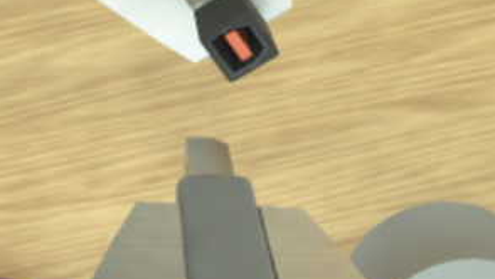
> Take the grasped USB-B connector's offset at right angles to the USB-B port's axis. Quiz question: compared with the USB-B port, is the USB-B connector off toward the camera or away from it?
Away from it
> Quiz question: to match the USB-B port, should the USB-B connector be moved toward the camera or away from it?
Toward it
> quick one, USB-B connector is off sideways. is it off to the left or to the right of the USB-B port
to the left
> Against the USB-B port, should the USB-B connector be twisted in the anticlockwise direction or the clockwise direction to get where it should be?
anticlockwise
